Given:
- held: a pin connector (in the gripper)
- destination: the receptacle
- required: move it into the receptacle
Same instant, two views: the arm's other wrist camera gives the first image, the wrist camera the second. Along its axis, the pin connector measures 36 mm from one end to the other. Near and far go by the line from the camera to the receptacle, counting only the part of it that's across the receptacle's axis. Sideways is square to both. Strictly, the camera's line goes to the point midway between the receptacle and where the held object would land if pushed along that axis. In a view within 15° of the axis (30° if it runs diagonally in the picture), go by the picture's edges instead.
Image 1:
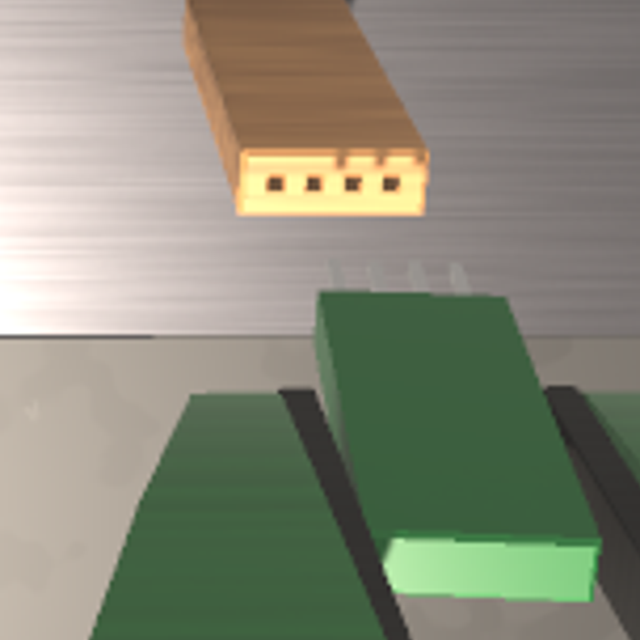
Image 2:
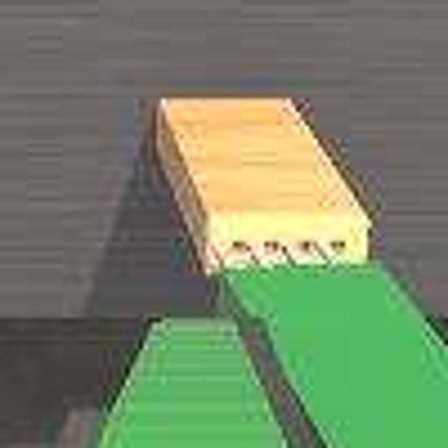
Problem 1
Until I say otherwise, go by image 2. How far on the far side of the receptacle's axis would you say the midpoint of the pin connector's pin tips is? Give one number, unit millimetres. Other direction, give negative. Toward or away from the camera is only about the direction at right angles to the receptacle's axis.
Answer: -3.8
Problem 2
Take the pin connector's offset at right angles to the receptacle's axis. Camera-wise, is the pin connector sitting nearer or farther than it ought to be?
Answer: nearer
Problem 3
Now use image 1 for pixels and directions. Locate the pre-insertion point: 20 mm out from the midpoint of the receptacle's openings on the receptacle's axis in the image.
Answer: (395,324)
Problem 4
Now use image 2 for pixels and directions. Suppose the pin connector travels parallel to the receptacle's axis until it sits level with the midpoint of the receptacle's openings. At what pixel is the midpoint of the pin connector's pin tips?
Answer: (252,214)
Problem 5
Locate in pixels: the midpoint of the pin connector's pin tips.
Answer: (268,244)
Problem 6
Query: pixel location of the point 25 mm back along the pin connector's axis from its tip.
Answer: (375,402)
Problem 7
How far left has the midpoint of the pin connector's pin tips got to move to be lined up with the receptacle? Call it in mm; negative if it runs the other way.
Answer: -1.2
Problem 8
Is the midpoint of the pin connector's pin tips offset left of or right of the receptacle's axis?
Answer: Left
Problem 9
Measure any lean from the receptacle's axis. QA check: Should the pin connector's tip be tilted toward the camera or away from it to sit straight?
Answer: The tip should be tilted 4° away from the camera.
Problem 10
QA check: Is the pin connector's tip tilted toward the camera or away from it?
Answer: The tip is tilted 4° toward the camera.
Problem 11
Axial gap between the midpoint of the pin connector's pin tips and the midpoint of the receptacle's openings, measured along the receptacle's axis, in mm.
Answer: 6.5 mm
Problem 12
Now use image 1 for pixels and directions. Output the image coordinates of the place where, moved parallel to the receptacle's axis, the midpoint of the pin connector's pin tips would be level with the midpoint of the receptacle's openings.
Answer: (373,223)
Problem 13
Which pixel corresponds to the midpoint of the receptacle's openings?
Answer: (334,184)
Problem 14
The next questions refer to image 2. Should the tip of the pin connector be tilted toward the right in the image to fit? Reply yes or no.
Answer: yes
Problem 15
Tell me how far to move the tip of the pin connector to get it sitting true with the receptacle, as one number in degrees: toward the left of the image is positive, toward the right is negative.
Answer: -4°
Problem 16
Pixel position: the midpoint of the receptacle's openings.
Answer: (288,248)
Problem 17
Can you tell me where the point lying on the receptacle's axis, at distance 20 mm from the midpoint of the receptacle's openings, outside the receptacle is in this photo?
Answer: (344,356)
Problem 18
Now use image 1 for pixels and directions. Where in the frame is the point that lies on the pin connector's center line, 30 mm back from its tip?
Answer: (463,510)
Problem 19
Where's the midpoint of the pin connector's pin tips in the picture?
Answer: (393,266)
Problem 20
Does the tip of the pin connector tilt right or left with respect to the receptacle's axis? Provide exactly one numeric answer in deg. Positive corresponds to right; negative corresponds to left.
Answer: +4
